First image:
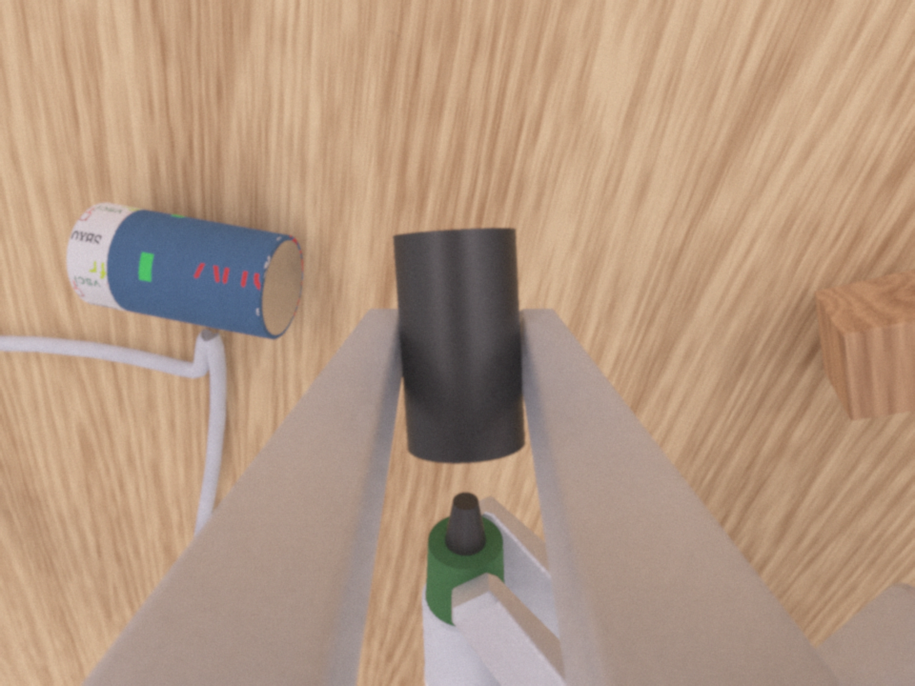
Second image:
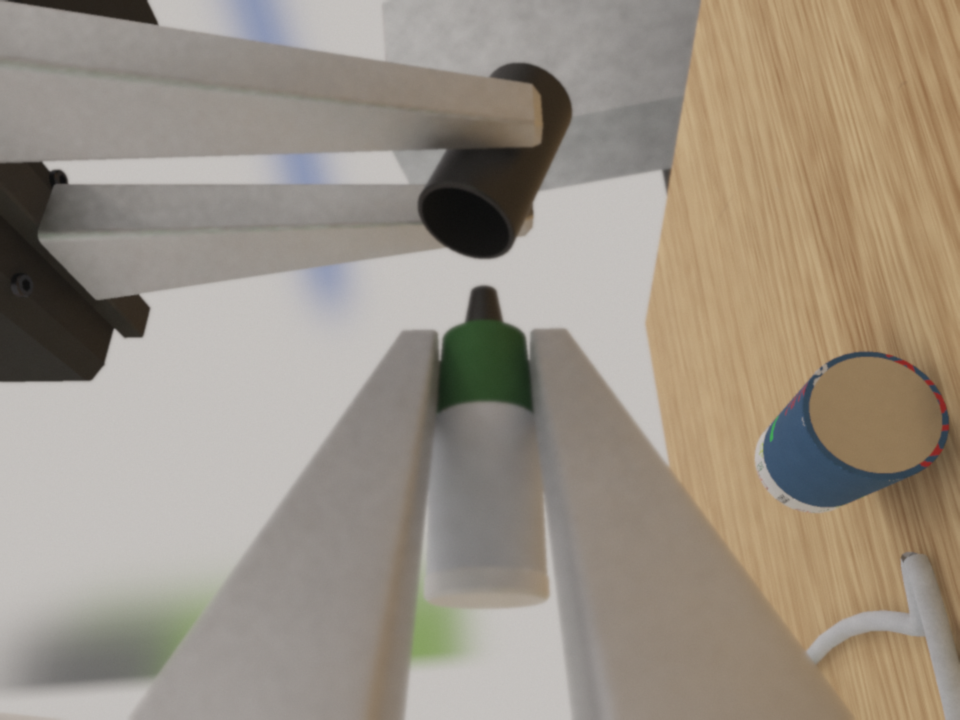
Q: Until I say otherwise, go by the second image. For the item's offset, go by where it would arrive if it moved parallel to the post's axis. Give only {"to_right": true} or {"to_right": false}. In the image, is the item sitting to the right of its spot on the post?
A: {"to_right": false}

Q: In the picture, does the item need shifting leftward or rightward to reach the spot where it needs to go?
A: It needs shifting rightward.

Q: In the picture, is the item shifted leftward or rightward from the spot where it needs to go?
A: It's shifted leftward.

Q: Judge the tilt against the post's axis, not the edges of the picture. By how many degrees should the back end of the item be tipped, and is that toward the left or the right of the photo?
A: 22°, toward the left.

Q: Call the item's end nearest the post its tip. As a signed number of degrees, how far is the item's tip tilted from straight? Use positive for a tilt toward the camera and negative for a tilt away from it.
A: +3°

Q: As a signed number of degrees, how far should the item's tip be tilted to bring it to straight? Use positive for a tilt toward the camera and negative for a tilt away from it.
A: -3°
